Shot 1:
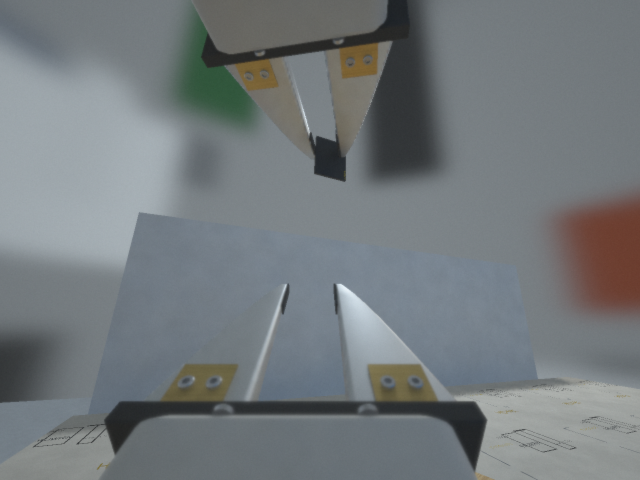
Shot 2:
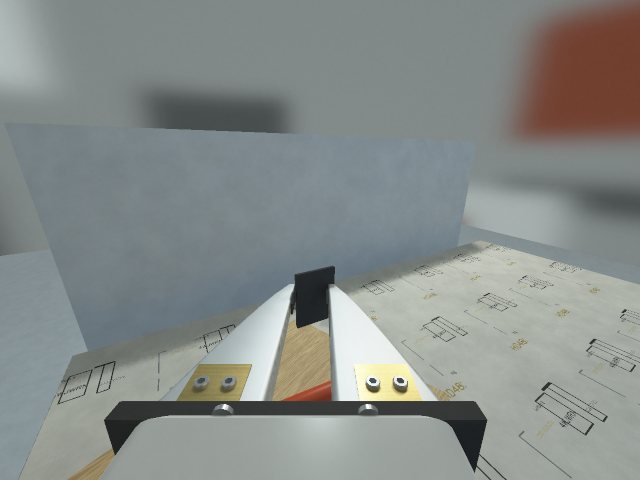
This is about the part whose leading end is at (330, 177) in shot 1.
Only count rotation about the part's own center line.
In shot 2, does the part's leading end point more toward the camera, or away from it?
Away

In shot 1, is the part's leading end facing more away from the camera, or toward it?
Toward

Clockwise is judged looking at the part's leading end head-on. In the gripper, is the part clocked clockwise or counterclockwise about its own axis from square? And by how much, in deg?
Clockwise, 31°

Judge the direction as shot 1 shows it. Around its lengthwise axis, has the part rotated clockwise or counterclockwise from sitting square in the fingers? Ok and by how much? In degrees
Clockwise, 31°
